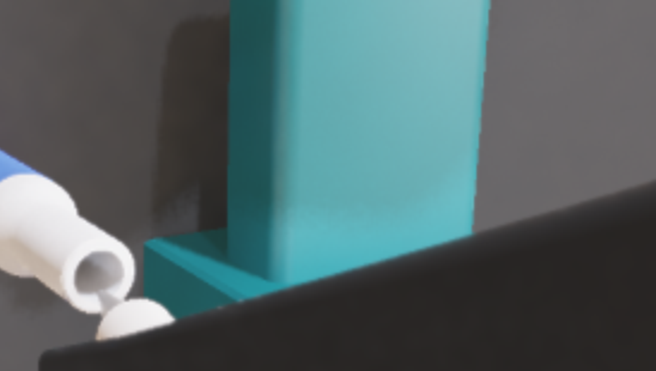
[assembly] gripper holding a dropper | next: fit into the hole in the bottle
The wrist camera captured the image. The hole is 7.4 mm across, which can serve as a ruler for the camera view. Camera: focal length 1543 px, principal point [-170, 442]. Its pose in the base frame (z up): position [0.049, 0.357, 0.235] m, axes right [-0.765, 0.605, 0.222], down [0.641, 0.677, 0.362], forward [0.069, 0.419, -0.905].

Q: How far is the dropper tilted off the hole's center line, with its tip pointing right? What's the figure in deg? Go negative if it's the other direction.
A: 11
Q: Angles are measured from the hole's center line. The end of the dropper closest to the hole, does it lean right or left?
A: It leans right.
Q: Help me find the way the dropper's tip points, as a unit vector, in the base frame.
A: [-0.13, 0.13, -0.98]
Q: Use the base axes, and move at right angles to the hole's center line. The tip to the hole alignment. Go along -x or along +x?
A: -x
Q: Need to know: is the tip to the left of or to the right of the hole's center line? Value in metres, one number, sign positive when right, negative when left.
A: -0.0001
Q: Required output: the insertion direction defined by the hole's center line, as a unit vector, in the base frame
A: [0.00, 0.00, -1.00]
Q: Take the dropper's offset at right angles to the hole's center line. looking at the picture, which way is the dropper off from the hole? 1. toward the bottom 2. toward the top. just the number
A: 1
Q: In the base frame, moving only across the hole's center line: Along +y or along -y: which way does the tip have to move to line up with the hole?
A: -y
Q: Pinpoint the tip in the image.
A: [102, 294]
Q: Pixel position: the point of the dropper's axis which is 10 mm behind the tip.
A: [117, 314]
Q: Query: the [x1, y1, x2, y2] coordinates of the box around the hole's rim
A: [73, 249, 124, 302]
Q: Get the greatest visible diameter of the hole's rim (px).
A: 56
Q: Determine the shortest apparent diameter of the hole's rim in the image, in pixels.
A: 48
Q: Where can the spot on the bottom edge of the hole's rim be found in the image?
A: [97, 302]
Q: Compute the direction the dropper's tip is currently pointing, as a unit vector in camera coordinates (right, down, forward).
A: [-0.04, -0.35, 0.94]
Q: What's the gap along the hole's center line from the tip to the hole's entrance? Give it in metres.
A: 0.0017 m
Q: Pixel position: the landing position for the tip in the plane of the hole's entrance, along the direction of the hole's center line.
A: [97, 291]
